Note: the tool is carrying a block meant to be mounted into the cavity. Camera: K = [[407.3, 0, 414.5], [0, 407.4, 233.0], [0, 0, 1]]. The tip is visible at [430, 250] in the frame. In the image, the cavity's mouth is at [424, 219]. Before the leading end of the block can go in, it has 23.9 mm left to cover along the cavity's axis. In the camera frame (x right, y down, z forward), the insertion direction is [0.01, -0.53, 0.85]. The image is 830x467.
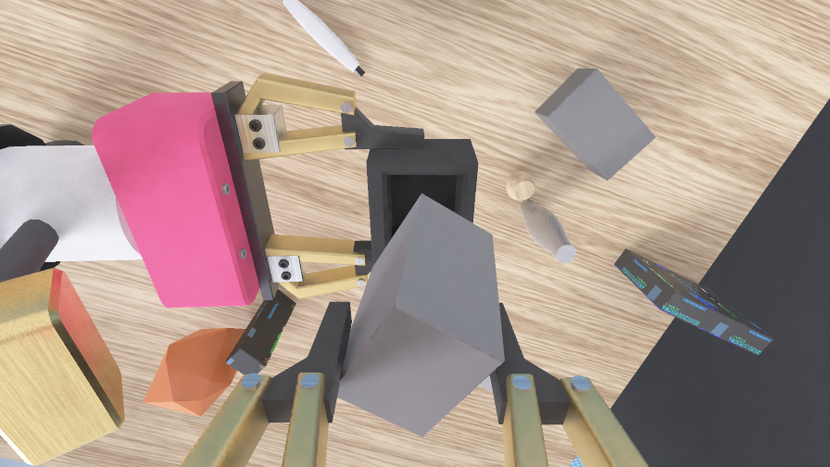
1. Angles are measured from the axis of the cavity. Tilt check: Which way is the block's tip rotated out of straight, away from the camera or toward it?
The tip is rotated 2° away from the camera.
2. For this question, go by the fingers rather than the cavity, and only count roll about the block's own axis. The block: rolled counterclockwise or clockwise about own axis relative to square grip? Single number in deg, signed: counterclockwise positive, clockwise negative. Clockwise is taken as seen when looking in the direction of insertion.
-30
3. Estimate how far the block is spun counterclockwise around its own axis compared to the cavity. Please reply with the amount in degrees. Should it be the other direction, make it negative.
-30
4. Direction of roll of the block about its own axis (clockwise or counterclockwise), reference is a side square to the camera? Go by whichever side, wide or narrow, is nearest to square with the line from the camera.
Clockwise
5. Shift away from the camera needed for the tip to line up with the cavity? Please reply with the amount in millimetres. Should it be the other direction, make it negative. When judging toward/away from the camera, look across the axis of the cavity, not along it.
-1.6
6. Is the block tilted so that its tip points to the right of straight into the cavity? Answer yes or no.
yes
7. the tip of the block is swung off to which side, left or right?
right
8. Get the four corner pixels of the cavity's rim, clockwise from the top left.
[386, 176], [463, 176], [457, 257], [389, 256]
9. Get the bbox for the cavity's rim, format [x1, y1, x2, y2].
[386, 176, 463, 257]
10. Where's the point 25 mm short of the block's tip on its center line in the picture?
[424, 288]
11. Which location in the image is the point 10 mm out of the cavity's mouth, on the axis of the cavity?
[424, 230]
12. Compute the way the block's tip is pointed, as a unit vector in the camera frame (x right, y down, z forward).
[0.11, -0.50, 0.86]
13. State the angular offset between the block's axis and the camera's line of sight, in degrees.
33
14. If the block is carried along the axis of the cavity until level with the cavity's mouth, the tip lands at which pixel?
[428, 221]
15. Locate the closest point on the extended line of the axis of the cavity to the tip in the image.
[424, 247]
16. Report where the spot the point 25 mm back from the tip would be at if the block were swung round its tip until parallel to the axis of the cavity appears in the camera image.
[431, 289]
